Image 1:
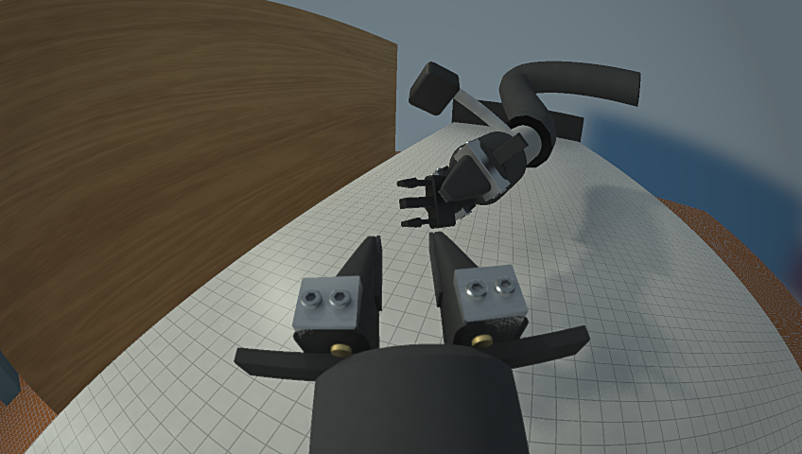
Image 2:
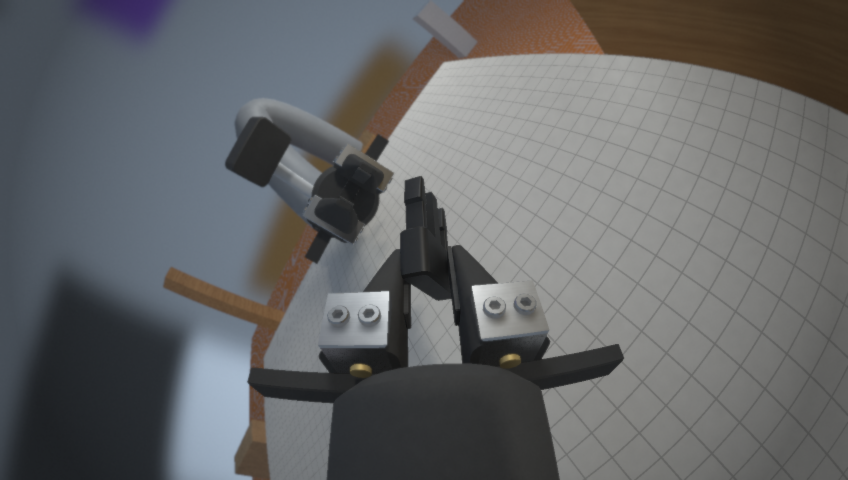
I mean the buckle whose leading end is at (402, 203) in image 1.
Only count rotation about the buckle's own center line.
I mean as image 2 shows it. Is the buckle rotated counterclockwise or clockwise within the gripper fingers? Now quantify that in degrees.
counterclockwise, 19°
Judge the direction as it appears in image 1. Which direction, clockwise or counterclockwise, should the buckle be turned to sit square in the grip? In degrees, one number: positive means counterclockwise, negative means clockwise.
19
